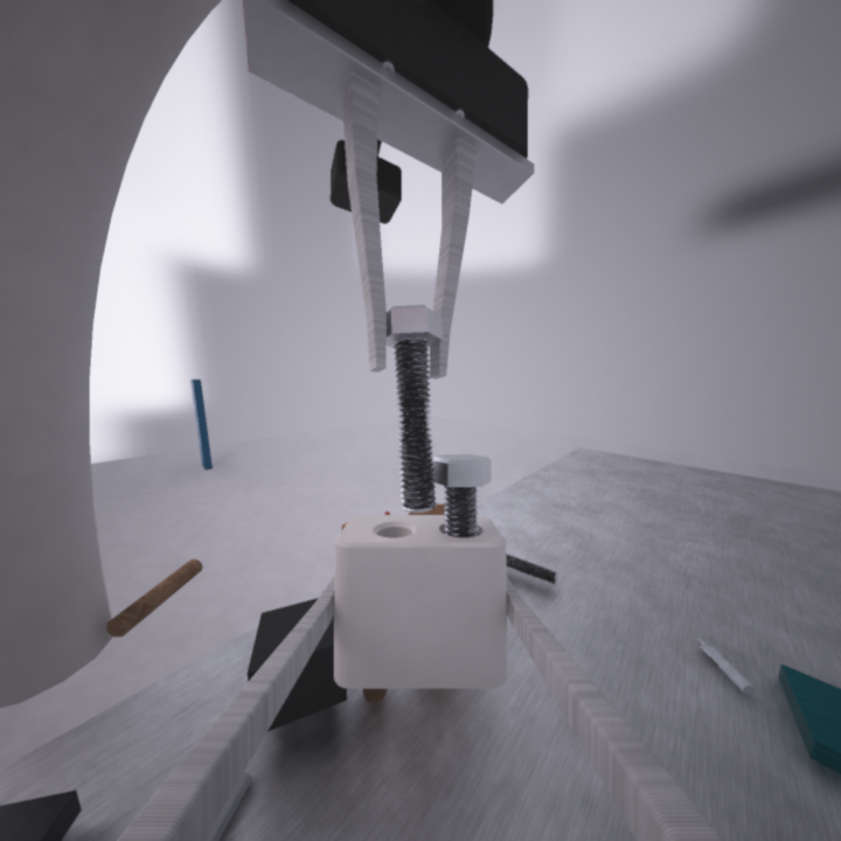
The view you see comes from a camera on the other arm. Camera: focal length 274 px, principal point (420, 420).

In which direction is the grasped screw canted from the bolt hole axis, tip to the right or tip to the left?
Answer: right
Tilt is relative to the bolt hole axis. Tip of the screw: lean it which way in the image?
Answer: Left
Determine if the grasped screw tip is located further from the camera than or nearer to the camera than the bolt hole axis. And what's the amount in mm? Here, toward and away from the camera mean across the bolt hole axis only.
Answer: 7.0 mm nearer
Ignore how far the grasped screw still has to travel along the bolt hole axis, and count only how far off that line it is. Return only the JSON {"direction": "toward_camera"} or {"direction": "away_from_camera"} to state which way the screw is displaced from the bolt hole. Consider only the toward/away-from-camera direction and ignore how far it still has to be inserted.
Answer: {"direction": "toward_camera"}
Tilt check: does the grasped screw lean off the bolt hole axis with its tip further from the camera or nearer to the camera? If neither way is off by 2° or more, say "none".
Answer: none
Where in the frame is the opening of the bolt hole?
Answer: (394, 528)
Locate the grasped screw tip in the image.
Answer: (418, 507)
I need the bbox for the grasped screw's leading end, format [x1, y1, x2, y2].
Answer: [402, 502, 435, 512]
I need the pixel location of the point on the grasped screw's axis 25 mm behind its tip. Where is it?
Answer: (416, 451)
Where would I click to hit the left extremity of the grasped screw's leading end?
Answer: (402, 508)
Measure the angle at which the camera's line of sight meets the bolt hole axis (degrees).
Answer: 70
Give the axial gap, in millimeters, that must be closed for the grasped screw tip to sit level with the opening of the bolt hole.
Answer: 12.1 mm
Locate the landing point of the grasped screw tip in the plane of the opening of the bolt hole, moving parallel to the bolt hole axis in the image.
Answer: (418, 534)
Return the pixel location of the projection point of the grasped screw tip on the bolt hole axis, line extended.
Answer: (394, 503)
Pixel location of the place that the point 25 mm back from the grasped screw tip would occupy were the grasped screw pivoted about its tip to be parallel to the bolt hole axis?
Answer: (418, 451)
